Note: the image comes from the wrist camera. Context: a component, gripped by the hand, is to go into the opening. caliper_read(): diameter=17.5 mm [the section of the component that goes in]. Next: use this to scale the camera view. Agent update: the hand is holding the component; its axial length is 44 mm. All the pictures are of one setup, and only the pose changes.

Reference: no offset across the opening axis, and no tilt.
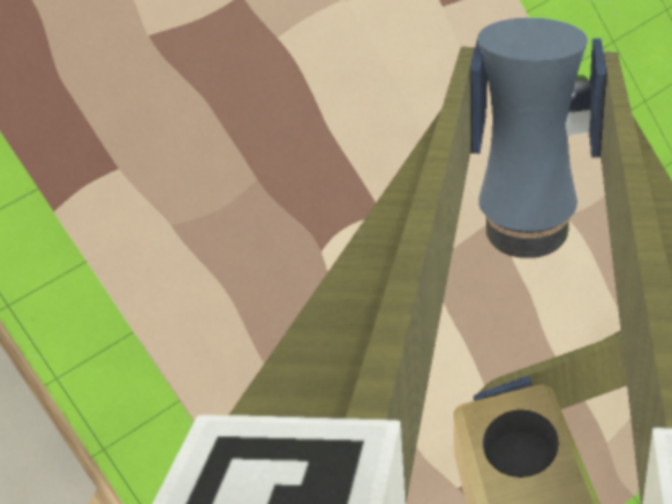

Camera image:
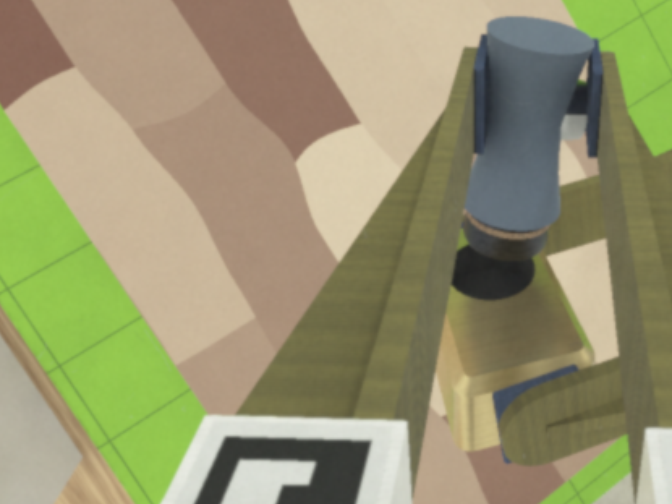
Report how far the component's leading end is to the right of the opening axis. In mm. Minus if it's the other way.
2.8
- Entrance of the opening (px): (491, 268)
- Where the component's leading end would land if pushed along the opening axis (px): (504, 268)

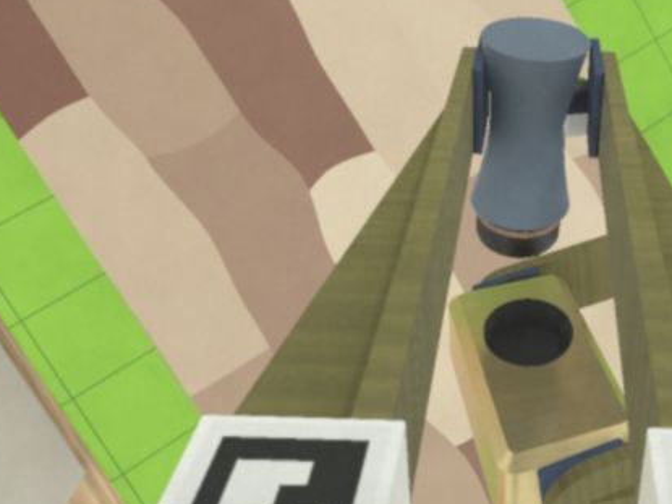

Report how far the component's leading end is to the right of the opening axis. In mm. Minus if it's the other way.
-2.9

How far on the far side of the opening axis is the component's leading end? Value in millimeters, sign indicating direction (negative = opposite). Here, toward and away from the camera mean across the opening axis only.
9.8
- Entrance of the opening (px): (528, 330)
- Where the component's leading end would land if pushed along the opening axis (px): (515, 296)

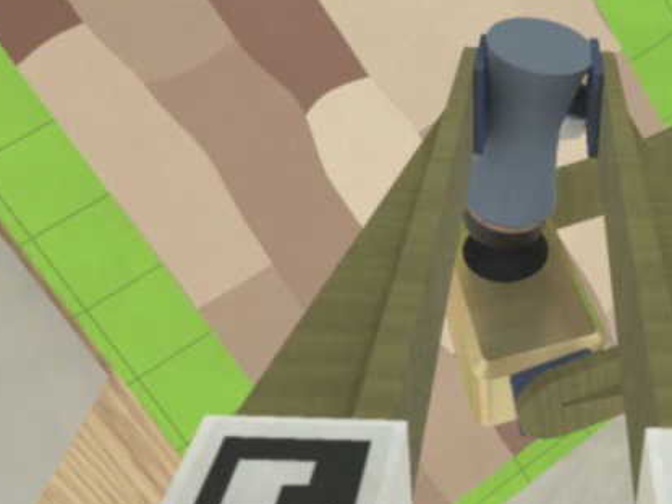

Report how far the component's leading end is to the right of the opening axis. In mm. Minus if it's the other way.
-0.7

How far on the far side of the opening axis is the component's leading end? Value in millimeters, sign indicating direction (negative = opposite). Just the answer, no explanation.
1.5
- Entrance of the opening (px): (505, 249)
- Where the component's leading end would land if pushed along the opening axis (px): (502, 244)

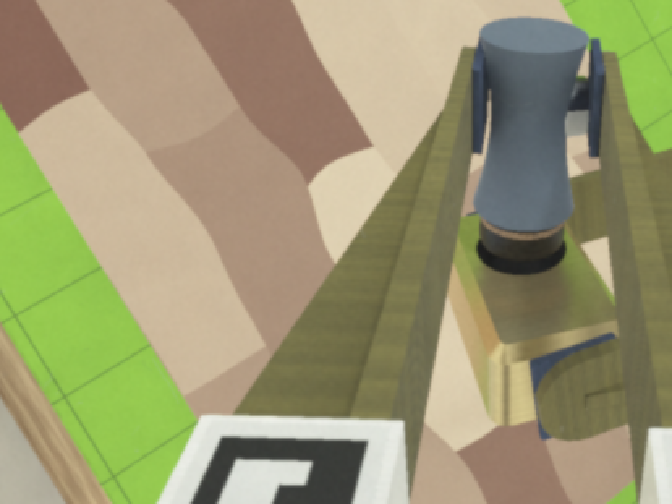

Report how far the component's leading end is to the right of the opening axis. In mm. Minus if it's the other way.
0.0

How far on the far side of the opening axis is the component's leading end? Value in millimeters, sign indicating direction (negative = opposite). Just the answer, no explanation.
0.1
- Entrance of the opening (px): (521, 247)
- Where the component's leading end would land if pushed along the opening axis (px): (521, 246)

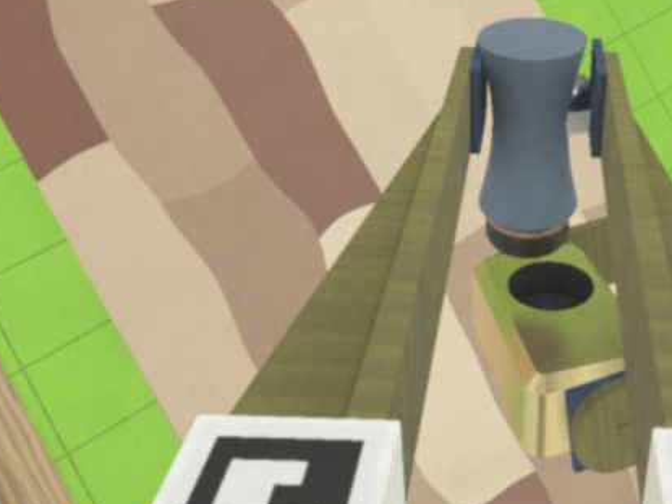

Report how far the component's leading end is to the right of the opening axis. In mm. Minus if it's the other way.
-5.4

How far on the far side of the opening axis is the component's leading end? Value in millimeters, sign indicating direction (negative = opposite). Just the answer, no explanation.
-0.9
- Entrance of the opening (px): (550, 284)
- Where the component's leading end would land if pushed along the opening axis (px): (525, 286)

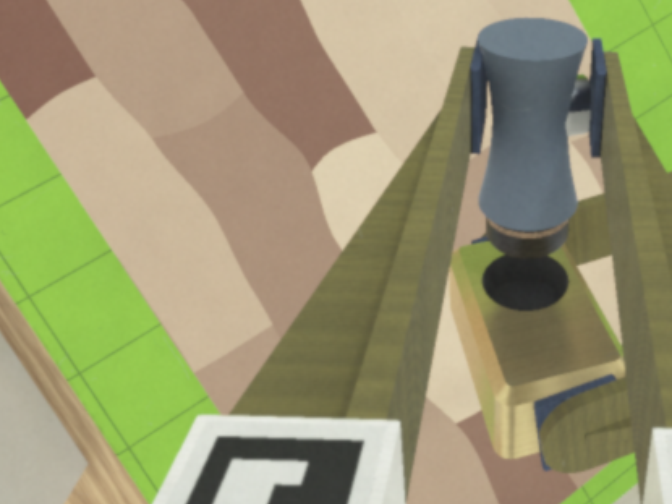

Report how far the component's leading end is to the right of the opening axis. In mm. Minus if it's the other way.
0.0

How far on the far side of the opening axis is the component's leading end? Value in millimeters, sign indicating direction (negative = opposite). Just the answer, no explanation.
0.6
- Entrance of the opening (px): (525, 279)
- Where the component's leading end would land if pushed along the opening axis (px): (525, 277)

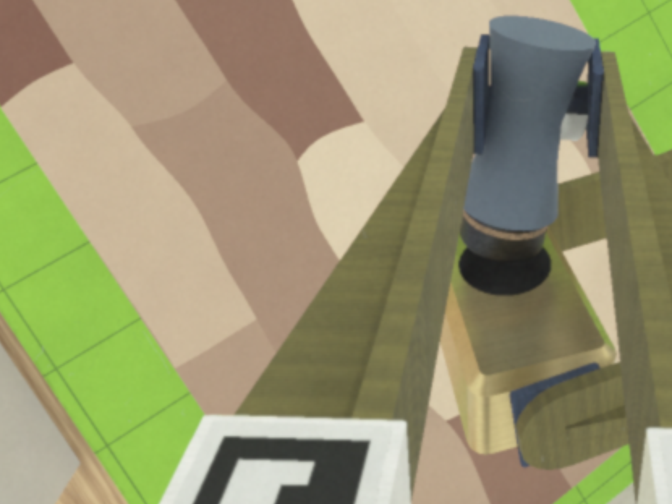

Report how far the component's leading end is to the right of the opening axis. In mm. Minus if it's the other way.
-0.9

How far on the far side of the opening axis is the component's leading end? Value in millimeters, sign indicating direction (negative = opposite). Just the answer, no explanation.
3.3
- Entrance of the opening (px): (505, 263)
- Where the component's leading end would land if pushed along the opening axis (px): (500, 252)
